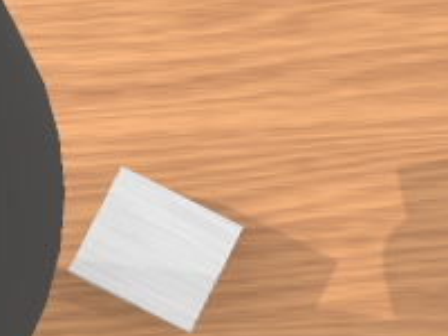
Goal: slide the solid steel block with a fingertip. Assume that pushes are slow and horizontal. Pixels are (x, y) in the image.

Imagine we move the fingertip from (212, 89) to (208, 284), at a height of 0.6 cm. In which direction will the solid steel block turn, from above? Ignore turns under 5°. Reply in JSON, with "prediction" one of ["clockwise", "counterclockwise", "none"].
{"prediction": "clockwise"}
